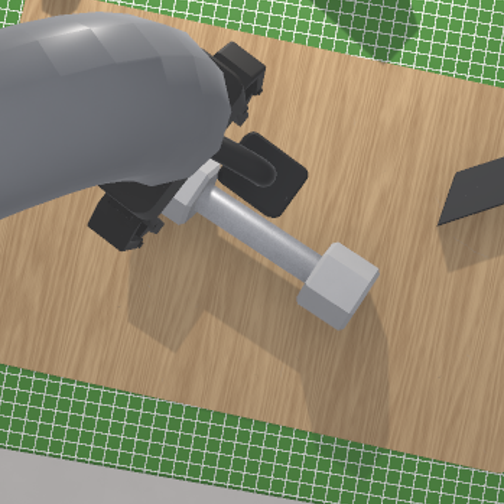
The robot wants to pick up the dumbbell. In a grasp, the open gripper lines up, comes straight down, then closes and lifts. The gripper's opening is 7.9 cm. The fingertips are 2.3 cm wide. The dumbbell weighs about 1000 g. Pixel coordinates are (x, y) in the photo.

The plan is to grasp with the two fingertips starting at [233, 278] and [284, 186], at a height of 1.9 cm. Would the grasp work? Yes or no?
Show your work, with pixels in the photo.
Way in: clear.
The fingers overlap it by 1.7 cm from their tips.
Width at the pads: 2.5 cm
Once gripped, the pads press on it head-on.
Weight: about 1000 g
Center of mass: [258, 233], 0.0 cm horizontally from the middle of where it's gripped
The pads can hold that.
Answer: Yes
